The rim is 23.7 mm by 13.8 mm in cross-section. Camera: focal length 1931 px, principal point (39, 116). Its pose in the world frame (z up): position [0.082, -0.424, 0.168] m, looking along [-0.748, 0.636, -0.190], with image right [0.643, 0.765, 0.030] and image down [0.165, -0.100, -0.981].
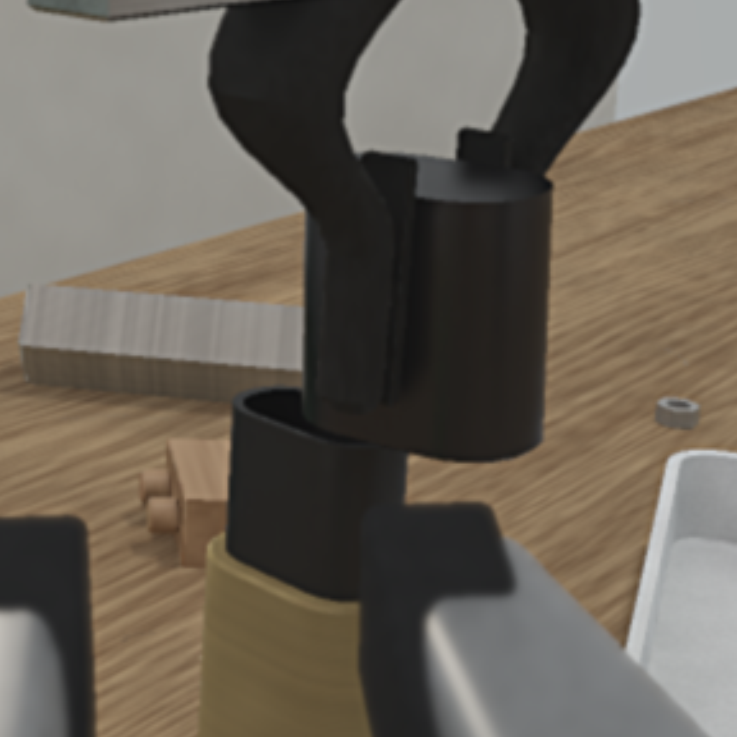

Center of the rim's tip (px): (319, 415)
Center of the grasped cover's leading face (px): (420, 424)

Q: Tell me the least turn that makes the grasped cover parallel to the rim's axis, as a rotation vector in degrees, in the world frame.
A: [-2, 1, 0]
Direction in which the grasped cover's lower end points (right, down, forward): [0.01, 0.98, 0.20]

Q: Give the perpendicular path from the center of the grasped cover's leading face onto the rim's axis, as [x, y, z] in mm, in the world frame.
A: [-14.7, -0.8, 0.0]

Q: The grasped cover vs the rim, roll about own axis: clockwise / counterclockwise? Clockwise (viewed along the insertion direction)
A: Counterclockwise

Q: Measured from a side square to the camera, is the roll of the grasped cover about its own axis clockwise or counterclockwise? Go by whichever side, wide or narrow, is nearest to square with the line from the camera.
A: Clockwise
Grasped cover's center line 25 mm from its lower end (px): (425, 216)
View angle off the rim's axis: 70.7 deg

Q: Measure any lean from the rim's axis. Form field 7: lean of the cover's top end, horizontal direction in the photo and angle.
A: Left, 2.4°

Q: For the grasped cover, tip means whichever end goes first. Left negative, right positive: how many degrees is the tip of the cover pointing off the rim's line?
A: 2.4°

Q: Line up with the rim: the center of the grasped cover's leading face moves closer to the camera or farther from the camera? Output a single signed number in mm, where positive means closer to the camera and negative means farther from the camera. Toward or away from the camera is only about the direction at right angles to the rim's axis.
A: -9

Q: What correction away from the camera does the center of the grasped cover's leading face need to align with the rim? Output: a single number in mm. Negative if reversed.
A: 9
